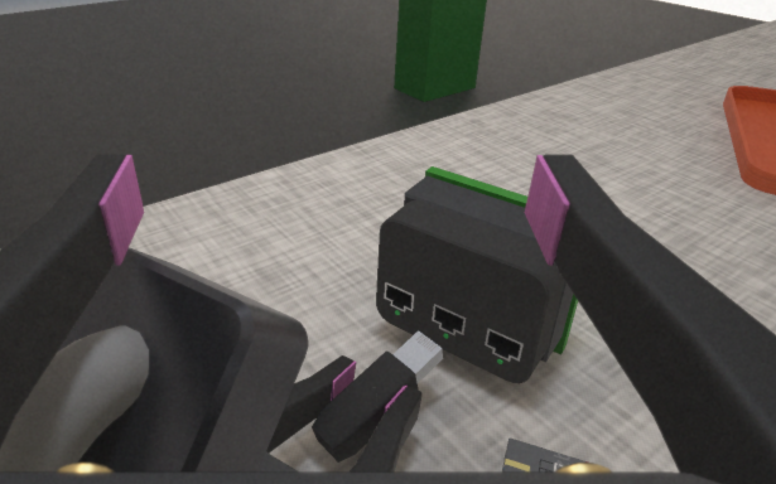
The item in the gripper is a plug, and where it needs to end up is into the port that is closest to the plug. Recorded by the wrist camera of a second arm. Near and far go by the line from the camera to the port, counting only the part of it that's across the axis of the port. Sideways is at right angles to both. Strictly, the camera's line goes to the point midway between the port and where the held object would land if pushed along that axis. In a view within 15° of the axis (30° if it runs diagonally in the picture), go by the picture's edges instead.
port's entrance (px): (448, 319)
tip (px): (431, 344)
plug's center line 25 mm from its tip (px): (383, 389)
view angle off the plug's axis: 68°
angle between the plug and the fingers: 32°
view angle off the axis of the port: 46°
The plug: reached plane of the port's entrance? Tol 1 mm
no
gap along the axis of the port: 0.0131 m
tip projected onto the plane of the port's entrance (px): (447, 325)
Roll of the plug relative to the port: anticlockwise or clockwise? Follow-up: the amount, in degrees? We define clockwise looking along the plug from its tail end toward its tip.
1° anticlockwise
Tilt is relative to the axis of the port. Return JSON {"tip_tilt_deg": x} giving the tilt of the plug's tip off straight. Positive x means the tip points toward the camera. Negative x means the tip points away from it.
{"tip_tilt_deg": 20}
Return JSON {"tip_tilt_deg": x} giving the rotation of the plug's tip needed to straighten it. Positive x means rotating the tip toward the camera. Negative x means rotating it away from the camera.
{"tip_tilt_deg": -20}
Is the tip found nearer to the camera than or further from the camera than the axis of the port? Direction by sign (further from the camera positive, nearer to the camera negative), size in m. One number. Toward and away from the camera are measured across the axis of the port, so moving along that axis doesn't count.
0.0027
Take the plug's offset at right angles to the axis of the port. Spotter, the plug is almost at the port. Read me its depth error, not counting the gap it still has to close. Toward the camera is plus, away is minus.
-2.7 mm
